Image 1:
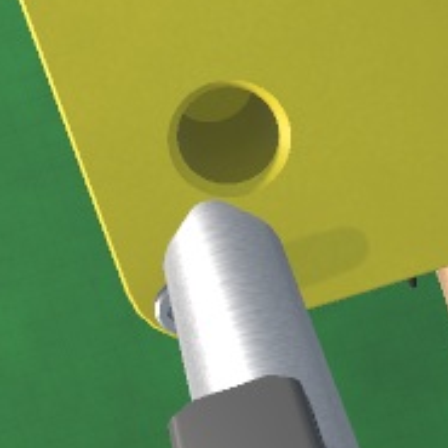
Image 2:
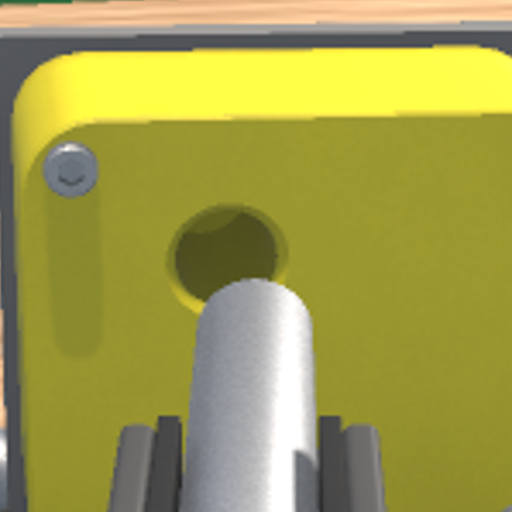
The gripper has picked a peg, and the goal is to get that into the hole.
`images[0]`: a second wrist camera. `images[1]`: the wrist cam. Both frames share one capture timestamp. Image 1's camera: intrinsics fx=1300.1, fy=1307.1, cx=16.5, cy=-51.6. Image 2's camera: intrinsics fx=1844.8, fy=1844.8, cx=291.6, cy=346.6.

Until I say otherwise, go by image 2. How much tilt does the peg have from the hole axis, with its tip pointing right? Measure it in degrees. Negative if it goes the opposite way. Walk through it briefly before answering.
Tip at (255, 303)
30 mm back along its center line: (251, 447)
If it were straight, that would be at (308, 443)
The difference has a component of 55.1 px left
At about 11.53 px/mm, that's 55.1 / 11.53 = 4.8 mm
Its tail end leans asin(4.8 / 30) = 9° that way, so its tip points right
Answer: 9

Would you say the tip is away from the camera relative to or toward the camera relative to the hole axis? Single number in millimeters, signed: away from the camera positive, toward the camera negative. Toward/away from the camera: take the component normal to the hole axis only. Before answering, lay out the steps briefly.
Image 2: tip at (255, 303), hole at (227, 262)
Image 1: tip at (212, 224), hole at (229, 139)
Let g be the gap along the axis, d the offset away from image 2's camera, and s the offset to the right in image 2
s ≈ 1.3 mm
In image 2 it looks 4.9 mm out along the axis: 0.41 g + 0.91 d - 0.01 s = 4.9
In image 1 it looks 7.4 mm out along the axis: 0.35 g - 0.33 d - 0.88 s = 7.4
Solving: g = 20.7 mm, d = -3.9 mm
Answer: -3.9
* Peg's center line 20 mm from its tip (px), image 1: (250, 352)
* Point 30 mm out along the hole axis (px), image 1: (265, 249)
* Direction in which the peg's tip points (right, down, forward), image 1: [-0.02, -0.34, 0.94]
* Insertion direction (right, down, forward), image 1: [0.05, -0.19, 0.98]
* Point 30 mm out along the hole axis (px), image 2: (270, 380)
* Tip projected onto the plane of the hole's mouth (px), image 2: (227, 227)
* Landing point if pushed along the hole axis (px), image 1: (194, 151)
